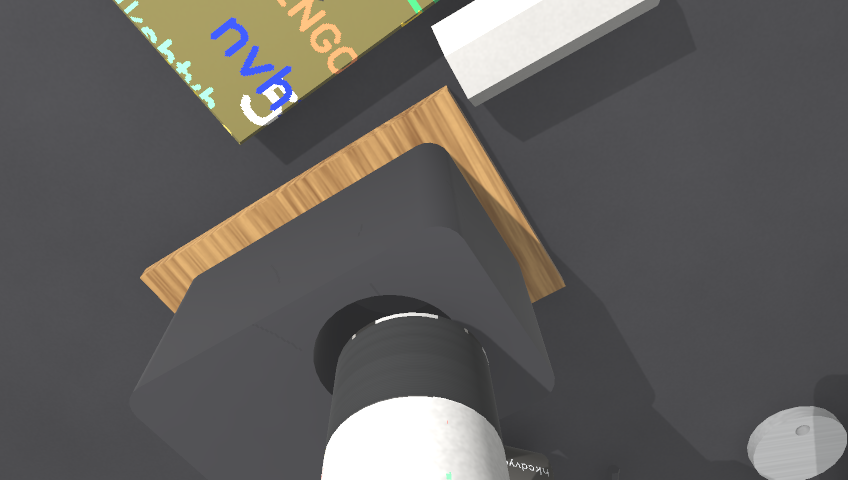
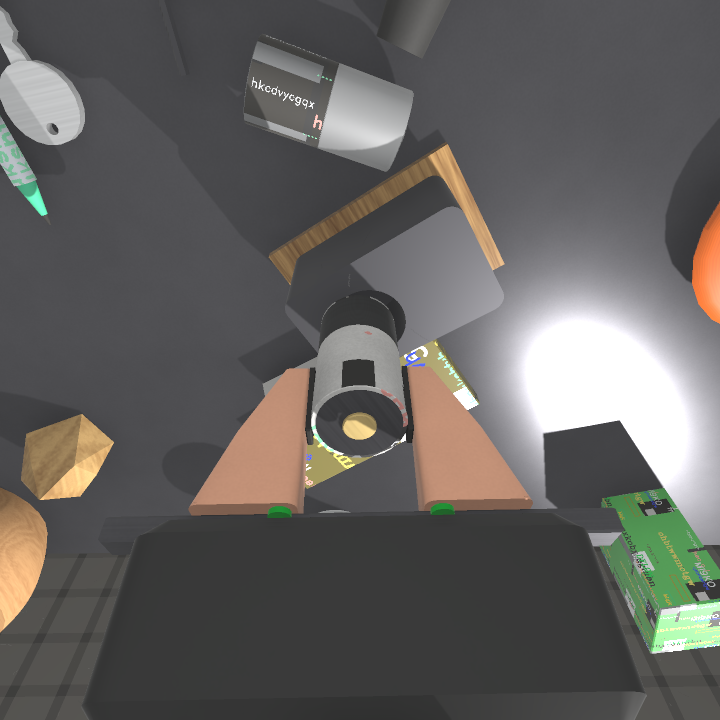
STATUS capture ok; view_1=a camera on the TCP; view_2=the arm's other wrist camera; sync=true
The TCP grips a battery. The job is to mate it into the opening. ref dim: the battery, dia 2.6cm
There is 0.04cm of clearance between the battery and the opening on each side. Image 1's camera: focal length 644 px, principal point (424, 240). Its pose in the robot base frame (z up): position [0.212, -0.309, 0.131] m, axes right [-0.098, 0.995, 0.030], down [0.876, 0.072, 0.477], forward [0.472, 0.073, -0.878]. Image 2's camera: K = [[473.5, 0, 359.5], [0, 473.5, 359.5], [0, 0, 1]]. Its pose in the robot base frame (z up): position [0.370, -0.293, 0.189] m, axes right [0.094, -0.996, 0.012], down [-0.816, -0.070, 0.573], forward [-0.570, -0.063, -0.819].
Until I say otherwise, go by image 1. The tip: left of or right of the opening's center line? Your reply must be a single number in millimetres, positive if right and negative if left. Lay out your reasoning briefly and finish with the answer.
Tip at (412, 374), opening at (390, 359)
Gap along the axis ≈ 3.5 mm
Pushed straight in, it lands at (412, 361)
Its miss has a component of 22.3 px right
Scale that way ≈ 5.72 px/mm
Offset = 22.3 / 5.72 = 3.9 mm
=> +3.9
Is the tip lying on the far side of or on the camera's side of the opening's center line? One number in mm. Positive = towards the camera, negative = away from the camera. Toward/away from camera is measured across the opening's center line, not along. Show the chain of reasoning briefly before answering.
Image 1: tip at (412, 374), opening at (390, 359)
Image 2: tip at (357, 327), opening at (368, 323)
Let g be the gap along the axis, d the offset away from image 1's camera, and s the offset to the right in image 1
s ≈ 3.9 mm
In image 1 it looks 2.4 mm out along the axis: 0.63 g + 0.78 d - 0.02 s = 2.4
In image 2 it looks 1.1 mm out along the axis: 0.51 g - 0.86 d - 0.06 s = 1.1
Solving: g = 3.4 mm, d = 0.5 mm
=> -0.5
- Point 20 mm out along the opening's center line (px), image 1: (388, 445)
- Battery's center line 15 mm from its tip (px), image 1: (414, 439)
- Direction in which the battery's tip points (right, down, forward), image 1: [-0.03, -0.48, 0.88]
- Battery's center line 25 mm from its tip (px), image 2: (358, 369)
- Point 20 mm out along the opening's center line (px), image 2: (370, 355)
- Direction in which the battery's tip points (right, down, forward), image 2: [-0.01, -0.57, 0.82]
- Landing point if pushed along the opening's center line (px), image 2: (357, 322)
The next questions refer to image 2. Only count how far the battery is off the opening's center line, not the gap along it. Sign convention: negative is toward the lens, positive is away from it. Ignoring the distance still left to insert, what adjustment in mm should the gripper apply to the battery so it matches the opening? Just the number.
0.6
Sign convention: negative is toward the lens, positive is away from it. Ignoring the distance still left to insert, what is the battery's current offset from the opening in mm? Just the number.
-0.6
